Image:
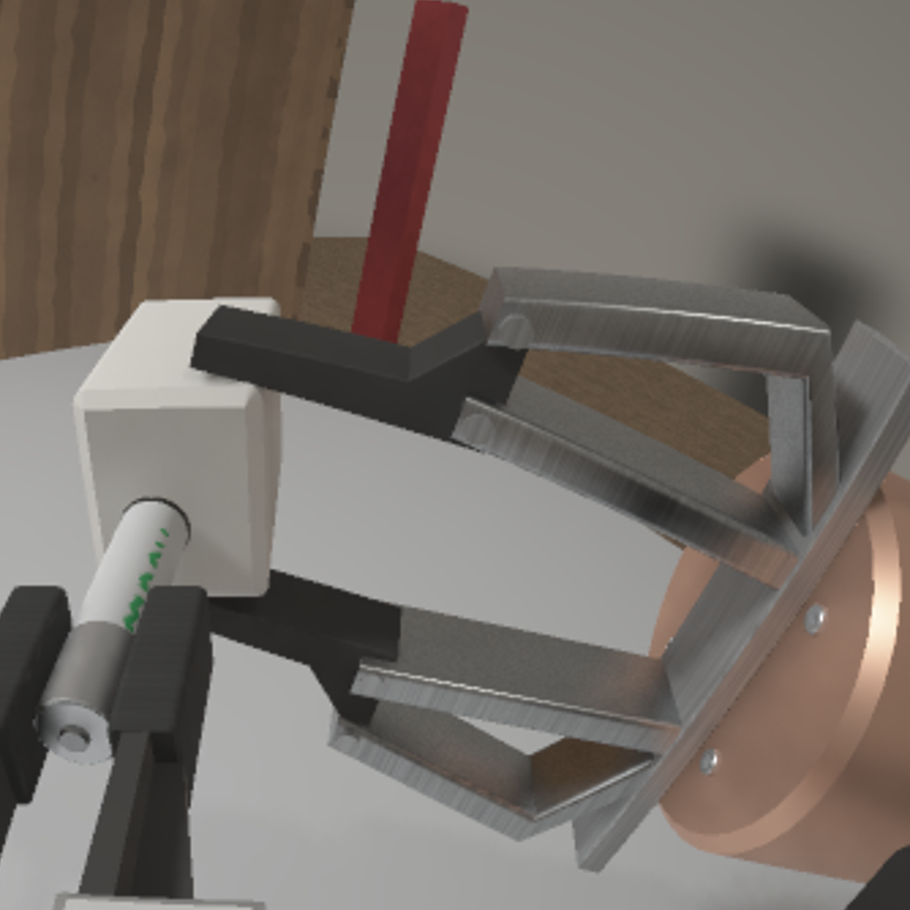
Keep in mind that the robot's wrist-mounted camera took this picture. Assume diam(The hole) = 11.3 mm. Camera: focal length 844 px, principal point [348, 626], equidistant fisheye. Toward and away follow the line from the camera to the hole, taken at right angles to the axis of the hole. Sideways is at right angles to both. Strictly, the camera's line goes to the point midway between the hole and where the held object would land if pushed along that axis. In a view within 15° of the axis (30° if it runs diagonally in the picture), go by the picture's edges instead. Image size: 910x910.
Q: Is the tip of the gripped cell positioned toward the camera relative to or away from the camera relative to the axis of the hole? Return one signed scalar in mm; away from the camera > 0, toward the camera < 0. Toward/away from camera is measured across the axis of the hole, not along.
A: 0.0
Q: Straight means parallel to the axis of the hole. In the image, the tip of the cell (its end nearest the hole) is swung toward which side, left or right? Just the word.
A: right
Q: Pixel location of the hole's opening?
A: [155, 528]
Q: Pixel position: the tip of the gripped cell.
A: [154, 529]
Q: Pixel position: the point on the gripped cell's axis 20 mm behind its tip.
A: [123, 607]
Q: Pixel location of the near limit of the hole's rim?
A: [165, 498]
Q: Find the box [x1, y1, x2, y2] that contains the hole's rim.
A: [119, 496, 191, 559]
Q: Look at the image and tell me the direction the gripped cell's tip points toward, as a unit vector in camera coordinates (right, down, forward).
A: [0.02, -0.61, 0.79]
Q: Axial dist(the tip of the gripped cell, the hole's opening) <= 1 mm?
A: Yes
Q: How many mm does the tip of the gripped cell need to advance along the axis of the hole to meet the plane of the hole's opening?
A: 0.4 mm
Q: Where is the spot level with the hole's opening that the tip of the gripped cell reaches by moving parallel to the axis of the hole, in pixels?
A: [154, 528]
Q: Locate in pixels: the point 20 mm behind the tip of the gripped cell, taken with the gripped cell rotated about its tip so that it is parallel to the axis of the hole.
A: [129, 607]
